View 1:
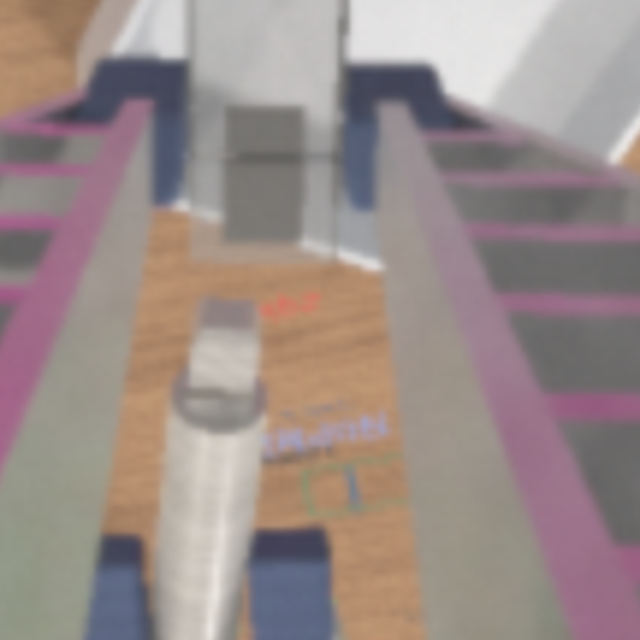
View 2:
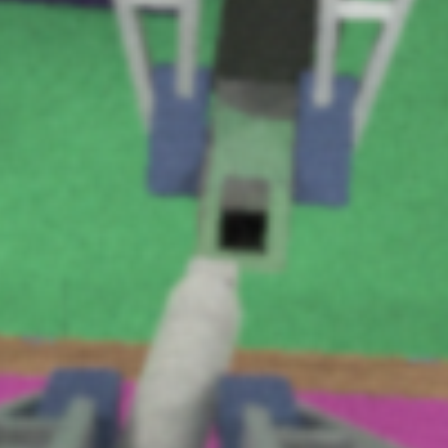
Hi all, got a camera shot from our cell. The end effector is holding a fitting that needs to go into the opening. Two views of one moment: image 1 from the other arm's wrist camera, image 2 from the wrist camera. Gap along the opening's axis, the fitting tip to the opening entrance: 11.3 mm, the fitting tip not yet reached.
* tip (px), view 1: (228, 314)
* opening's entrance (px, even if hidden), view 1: (262, 218)
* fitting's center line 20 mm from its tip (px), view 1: (210, 478)
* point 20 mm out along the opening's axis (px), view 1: (258, 390)
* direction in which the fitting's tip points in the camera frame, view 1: [0.09, -0.88, -0.47]
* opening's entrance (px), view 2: (242, 231)
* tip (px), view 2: (215, 275)
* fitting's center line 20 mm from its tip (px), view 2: (190, 356)
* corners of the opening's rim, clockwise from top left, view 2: (219, 207), (269, 211), (265, 254), (216, 250)
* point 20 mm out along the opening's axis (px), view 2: (233, 310)
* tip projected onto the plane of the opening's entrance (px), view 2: (221, 232)
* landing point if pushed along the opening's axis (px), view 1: (229, 214)
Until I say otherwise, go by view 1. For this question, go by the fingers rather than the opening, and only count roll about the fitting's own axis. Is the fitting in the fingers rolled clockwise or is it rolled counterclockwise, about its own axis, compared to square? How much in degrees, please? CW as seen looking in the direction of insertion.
Can't tell exactly from this view: somewhere between 19 degrees clockwise and 8 degrees counterclockwise. I'd look again from closer, or from another side.
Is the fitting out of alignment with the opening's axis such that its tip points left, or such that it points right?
right
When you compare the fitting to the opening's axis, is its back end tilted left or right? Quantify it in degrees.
left, 4 degrees
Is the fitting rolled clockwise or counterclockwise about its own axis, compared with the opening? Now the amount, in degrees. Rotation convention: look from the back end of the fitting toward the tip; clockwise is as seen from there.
Can't tell exactly from this view: probably between 14 degrees clockwise and 14 degrees counterclockwise. A closer look or another angle would help.
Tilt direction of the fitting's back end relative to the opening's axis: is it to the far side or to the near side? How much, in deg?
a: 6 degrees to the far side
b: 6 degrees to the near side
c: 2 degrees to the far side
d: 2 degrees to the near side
d
